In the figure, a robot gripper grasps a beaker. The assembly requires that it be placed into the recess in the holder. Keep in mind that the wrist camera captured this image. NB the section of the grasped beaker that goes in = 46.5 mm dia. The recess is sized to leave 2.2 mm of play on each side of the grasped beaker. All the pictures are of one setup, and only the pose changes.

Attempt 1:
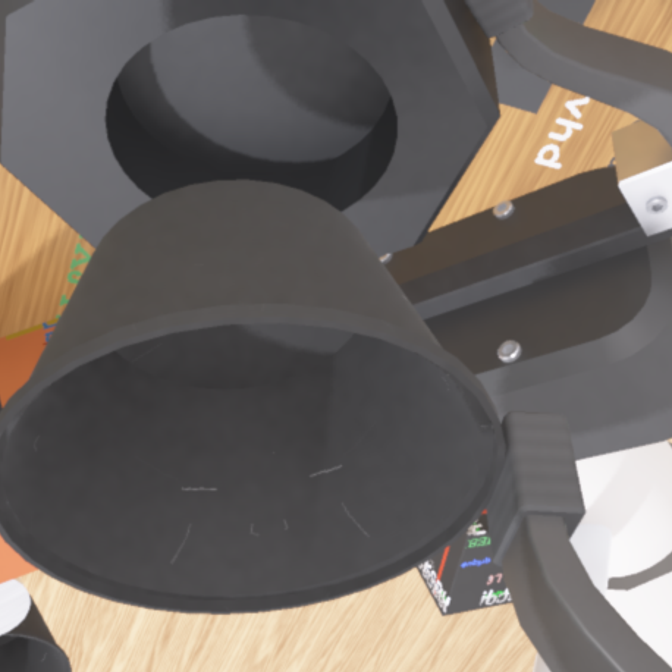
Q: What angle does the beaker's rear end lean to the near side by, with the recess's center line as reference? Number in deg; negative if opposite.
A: +9

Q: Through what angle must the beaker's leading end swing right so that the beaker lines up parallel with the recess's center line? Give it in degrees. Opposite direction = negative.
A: +6
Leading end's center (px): x=231, y=296
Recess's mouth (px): x=251, y=137

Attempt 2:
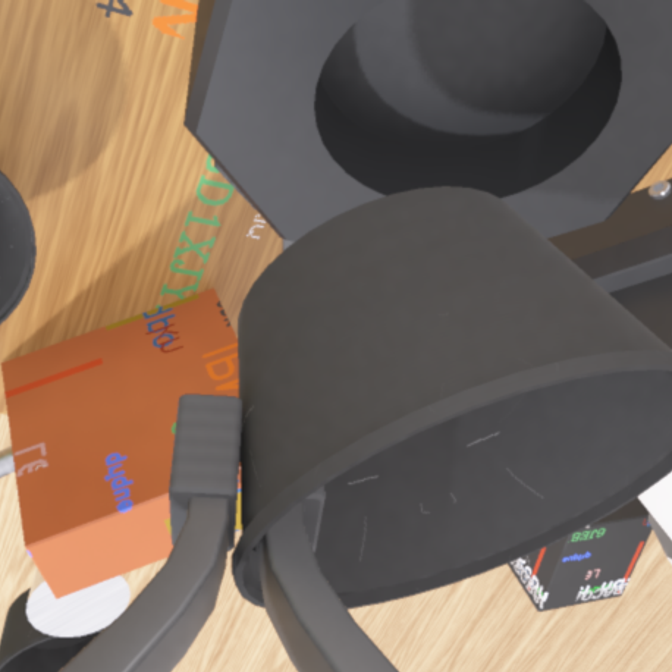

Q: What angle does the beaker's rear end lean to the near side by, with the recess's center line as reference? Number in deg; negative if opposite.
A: -6

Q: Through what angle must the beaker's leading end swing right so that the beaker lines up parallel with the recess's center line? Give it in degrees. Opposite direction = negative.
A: +18
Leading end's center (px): x=380, y=292
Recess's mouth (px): x=464, y=104

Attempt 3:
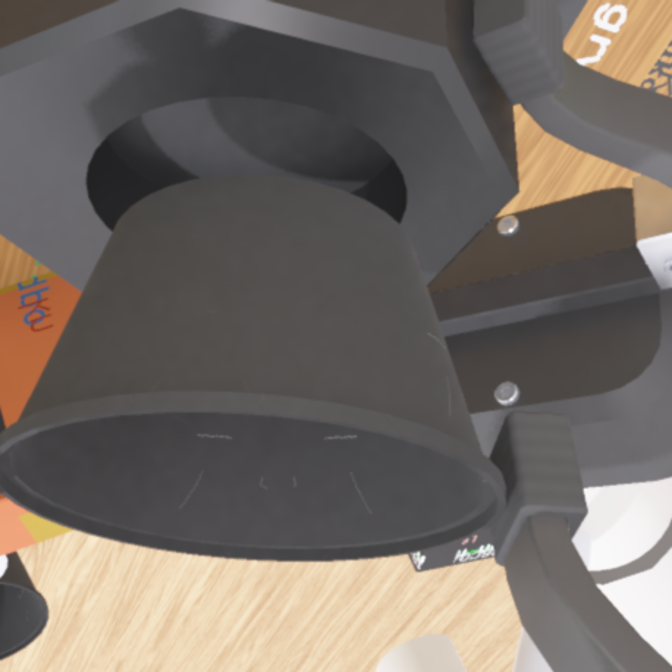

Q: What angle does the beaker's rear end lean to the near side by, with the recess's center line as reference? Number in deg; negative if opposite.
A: 0

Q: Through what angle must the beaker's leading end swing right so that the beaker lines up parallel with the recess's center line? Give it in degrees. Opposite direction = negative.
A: -1
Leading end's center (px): x=262, y=264
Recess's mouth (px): x=246, y=202

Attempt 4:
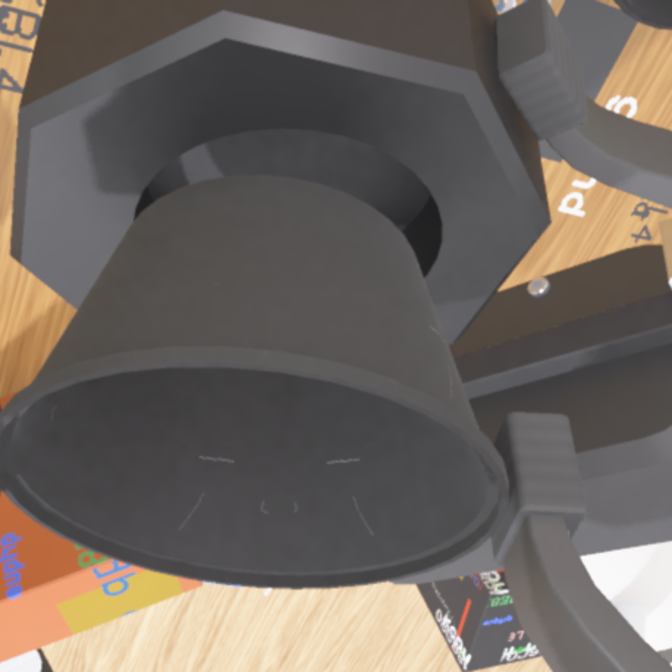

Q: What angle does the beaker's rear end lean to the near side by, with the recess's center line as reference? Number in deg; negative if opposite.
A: 0

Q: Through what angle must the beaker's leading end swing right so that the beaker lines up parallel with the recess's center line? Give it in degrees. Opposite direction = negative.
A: -3
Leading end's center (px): x=268, y=279
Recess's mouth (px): x=286, y=242

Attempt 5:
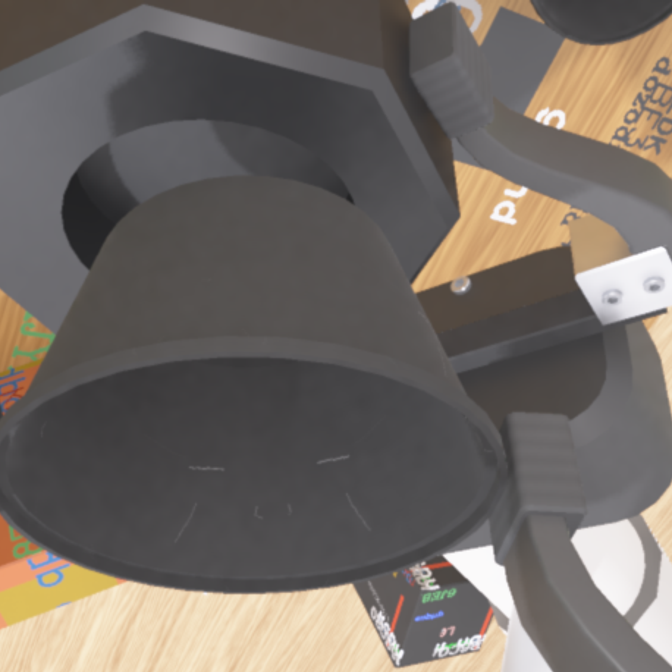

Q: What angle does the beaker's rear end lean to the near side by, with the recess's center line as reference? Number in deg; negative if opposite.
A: +1

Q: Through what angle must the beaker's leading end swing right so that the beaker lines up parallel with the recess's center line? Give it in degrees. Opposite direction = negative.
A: +1
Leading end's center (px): x=247, y=282
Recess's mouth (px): x=210, y=231
